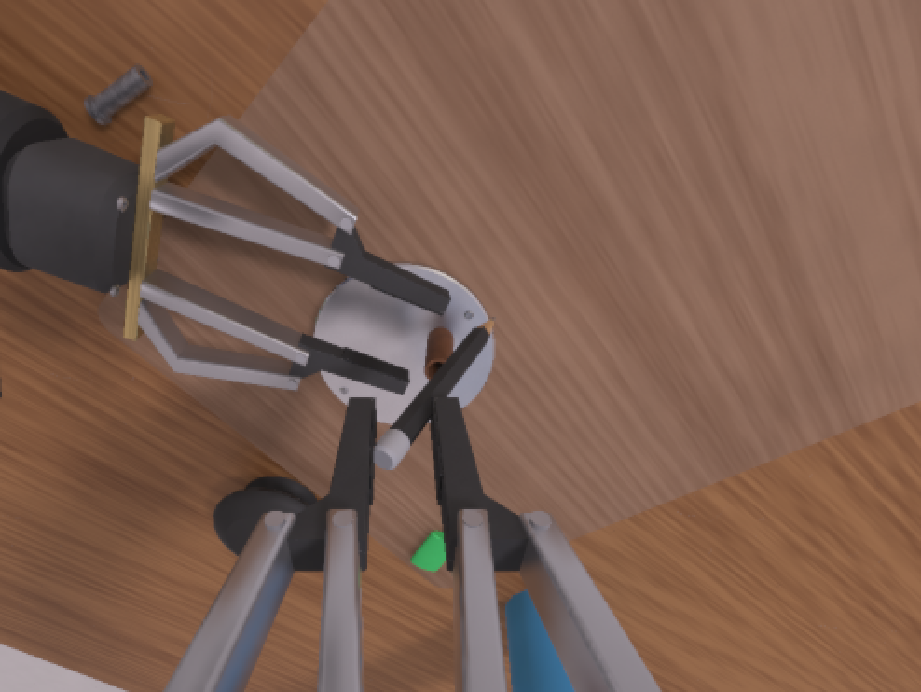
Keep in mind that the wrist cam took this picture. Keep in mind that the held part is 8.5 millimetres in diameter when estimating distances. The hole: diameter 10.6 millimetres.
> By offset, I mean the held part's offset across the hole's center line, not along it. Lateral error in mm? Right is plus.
25 mm
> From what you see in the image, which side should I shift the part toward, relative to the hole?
The left
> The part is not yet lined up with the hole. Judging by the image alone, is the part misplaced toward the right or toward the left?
Toward the right
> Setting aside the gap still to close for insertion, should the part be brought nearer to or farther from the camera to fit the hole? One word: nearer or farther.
farther
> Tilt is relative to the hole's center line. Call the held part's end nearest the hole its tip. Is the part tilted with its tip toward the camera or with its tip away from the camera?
It's tilted 3.3° with its tip away from the camera.
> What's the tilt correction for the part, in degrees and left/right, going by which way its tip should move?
20.5° left
